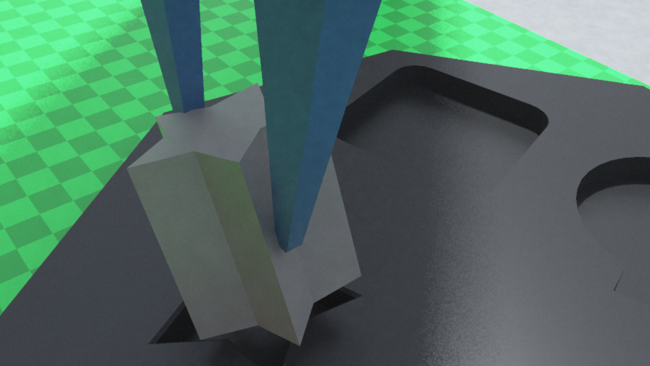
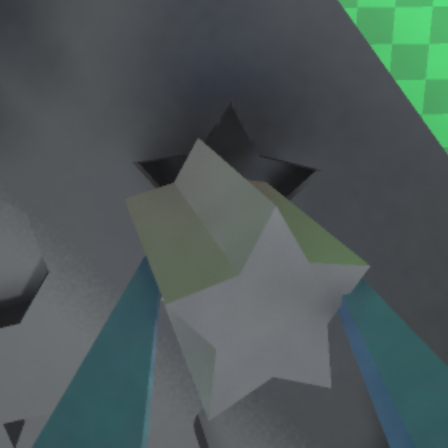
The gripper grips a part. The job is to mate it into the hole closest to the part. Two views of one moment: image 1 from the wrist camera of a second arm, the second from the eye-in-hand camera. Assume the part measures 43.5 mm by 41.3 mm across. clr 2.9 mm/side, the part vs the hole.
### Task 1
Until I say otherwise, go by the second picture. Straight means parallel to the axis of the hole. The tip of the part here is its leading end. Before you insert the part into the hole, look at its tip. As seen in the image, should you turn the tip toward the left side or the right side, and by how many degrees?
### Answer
The right side, 17 degrees
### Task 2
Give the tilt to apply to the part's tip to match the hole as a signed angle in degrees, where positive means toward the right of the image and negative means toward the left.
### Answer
+17°
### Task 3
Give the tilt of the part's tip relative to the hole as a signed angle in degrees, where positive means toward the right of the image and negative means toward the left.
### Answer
-17°
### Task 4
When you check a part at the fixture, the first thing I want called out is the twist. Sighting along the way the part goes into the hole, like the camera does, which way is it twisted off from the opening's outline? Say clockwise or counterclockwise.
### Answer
counterclockwise
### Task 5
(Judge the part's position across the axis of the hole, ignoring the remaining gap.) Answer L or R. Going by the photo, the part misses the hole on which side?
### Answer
L
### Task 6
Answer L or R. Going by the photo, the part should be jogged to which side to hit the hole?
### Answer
R
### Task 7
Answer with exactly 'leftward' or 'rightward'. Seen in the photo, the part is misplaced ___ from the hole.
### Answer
leftward
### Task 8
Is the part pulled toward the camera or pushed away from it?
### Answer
pushed
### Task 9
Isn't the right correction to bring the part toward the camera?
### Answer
Yes
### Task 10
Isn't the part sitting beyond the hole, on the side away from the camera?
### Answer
Yes
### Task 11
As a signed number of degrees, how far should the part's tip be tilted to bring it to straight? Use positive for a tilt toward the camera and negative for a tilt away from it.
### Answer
+4°
